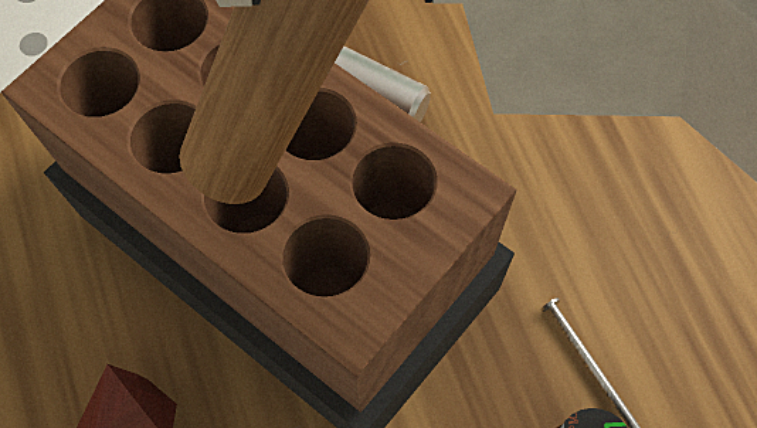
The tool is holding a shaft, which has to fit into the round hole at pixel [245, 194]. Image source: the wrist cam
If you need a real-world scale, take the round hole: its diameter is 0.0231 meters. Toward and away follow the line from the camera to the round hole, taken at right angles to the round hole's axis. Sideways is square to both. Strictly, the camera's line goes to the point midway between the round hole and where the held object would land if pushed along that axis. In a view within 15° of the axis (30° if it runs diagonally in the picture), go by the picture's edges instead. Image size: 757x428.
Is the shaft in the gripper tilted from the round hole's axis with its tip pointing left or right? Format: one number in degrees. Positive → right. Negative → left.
-29
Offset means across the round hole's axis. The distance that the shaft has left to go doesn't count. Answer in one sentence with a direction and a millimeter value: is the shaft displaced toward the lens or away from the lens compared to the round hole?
It is displaced 12.0 mm toward the lens.
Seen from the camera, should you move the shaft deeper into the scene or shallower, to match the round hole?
Deeper
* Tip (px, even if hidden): (221, 172)
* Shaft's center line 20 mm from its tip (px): (248, 113)
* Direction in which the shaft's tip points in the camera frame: [-0.45, 0.42, 0.79]
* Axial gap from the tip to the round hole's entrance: 32.9 mm
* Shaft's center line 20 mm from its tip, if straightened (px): (200, 120)
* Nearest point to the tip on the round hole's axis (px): (219, 125)
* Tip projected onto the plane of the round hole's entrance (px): (247, 235)
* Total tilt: 29°
